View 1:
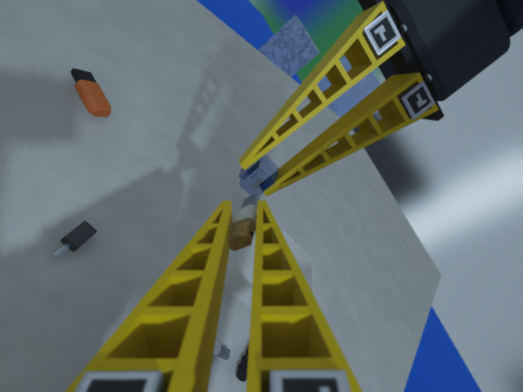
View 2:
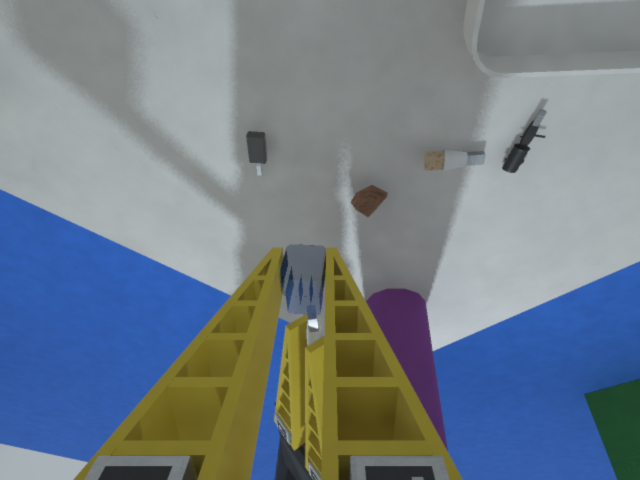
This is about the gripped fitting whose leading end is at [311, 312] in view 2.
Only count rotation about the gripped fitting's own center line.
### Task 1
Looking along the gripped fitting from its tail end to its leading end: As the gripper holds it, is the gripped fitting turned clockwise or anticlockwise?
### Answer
Anticlockwise
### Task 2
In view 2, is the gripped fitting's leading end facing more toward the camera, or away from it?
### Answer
Toward
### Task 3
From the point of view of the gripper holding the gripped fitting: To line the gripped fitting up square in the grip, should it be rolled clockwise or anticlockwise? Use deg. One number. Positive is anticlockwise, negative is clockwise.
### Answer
-31
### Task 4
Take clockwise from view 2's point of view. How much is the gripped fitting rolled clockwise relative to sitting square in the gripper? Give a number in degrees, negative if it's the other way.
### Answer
31
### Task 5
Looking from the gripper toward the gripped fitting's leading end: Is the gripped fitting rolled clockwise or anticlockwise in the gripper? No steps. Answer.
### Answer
Anticlockwise
